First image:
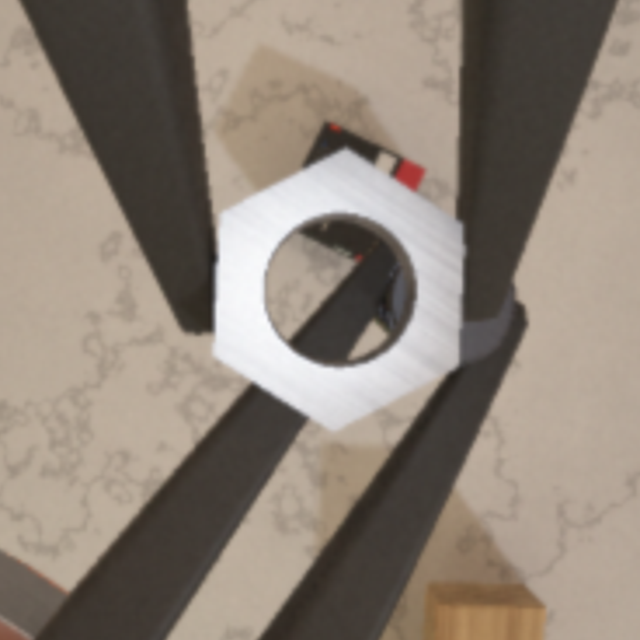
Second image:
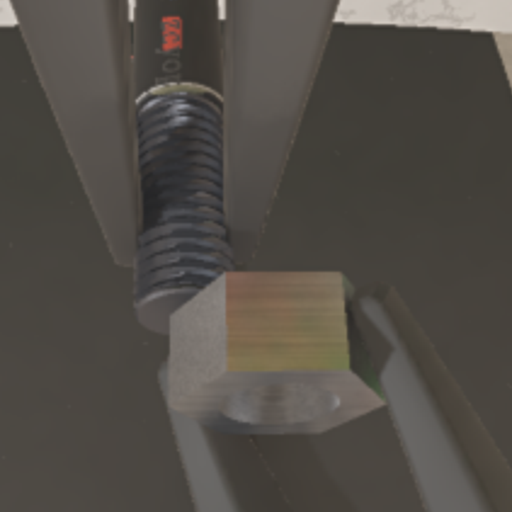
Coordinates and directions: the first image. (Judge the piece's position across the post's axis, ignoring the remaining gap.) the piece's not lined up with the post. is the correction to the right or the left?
to the right
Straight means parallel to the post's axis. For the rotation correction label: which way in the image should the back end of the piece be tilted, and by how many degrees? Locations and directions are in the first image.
Left, 2°
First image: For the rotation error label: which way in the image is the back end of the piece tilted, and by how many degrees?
Right, 2°
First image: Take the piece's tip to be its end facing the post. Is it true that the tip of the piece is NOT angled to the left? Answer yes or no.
no
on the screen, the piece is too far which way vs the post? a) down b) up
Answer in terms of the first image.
b
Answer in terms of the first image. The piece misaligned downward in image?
No
